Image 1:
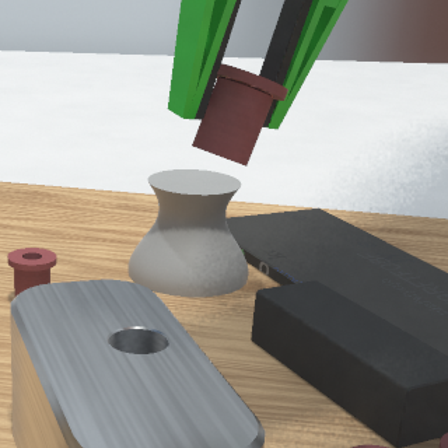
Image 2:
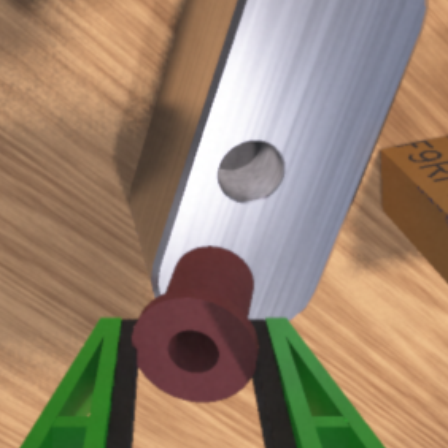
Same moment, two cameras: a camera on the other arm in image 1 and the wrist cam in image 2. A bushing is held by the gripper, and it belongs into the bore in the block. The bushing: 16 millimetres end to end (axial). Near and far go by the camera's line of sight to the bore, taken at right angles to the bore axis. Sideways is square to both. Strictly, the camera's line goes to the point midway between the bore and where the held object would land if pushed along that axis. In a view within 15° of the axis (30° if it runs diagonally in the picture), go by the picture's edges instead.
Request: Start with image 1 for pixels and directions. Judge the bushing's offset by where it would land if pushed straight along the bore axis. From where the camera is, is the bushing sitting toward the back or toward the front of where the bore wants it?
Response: back
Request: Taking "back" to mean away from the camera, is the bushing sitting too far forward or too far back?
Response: too far back
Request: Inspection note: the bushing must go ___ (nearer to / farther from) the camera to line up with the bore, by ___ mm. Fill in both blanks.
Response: Nearer to, 8.1 mm
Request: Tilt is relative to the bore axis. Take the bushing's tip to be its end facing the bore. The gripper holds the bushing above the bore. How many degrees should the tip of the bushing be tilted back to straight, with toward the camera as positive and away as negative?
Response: -13.2°
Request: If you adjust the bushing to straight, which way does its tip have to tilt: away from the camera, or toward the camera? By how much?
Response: Away from the camera, 13.2 degrees
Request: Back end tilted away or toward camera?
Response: away
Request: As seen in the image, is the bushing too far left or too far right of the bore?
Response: Too far right
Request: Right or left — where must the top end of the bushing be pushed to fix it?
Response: It must be pushed to the left.
